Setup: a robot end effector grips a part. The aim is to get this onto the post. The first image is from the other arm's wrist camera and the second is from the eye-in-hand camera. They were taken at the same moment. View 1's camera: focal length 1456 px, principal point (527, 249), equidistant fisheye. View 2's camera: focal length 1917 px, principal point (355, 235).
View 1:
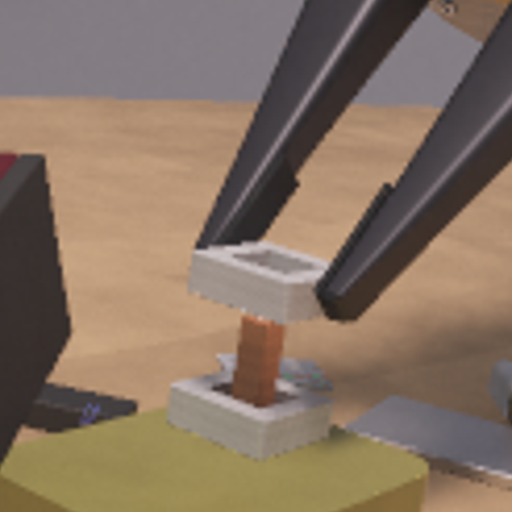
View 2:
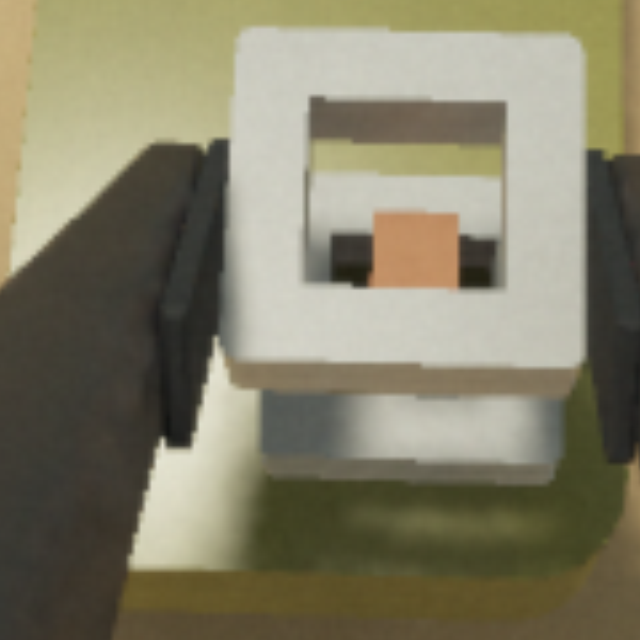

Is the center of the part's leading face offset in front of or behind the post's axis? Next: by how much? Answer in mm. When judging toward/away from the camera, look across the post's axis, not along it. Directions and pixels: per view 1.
In front, 0.6 mm
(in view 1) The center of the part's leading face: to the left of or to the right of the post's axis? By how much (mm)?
Right, 0.7 mm
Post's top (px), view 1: (264, 319)
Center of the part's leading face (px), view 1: (270, 301)
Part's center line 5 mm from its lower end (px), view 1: (274, 278)
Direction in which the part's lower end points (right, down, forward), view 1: [-0.19, 0.96, 0.18]
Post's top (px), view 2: (415, 251)
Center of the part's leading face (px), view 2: (404, 232)
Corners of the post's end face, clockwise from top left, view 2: (374, 210), (459, 212), (457, 293), (371, 291)
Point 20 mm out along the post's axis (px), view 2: (419, 158)
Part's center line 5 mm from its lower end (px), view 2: (404, 210)
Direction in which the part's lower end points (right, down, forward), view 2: [0.01, 0.34, 0.94]
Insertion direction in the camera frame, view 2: [0.01, 0.34, 0.94]
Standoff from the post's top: 4.3 mm
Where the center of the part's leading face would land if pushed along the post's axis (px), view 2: (403, 250)
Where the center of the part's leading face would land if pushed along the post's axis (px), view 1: (267, 320)
